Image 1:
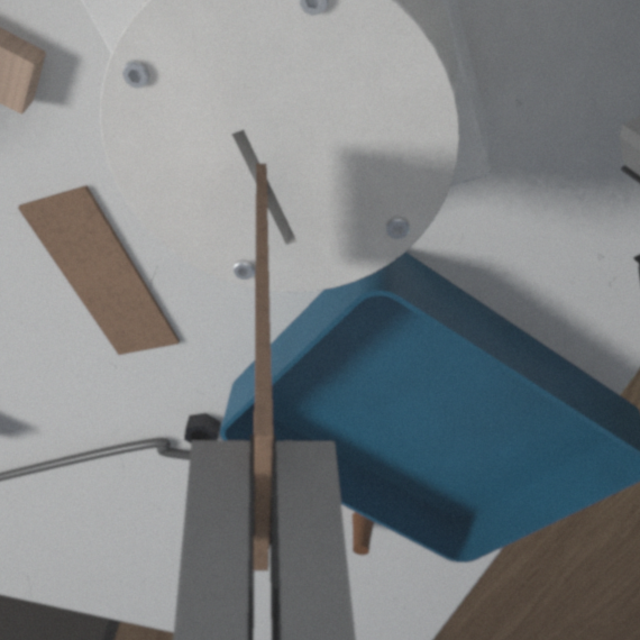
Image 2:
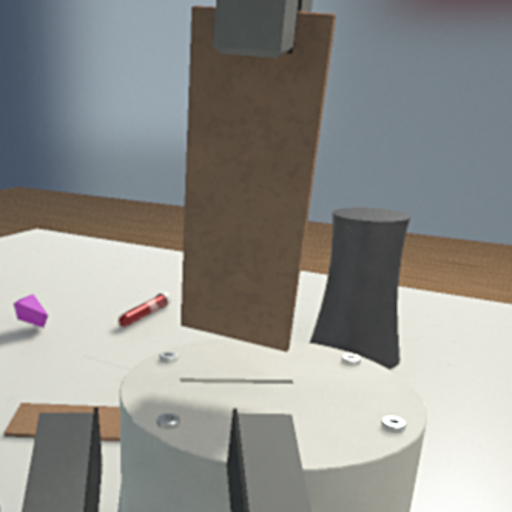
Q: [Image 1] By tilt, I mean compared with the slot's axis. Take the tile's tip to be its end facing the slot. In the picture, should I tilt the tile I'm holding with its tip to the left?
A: No
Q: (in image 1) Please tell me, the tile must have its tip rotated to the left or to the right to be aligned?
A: To the right.
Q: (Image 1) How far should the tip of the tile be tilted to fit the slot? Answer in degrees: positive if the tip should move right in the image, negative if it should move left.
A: +8°
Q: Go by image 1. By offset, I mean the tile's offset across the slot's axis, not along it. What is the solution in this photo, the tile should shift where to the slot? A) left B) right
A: A
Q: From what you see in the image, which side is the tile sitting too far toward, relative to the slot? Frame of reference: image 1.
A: The right
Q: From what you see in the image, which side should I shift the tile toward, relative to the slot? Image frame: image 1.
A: The left
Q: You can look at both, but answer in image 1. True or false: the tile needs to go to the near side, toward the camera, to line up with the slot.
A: True
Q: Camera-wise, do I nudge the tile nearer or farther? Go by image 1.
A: nearer
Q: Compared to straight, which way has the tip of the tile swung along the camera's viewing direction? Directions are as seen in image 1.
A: Away from the camera
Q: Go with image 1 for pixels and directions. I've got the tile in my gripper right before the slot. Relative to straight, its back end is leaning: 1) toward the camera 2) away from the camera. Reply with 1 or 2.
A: 1
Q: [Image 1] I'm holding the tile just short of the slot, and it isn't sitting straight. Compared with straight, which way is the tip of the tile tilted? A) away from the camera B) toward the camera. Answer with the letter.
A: A
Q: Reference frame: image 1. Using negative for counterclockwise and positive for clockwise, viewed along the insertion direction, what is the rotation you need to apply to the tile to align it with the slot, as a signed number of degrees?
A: -25°
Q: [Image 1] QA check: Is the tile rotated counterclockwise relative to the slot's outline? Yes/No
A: No
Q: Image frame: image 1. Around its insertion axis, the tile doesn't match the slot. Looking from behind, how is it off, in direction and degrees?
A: Clockwise by 25°
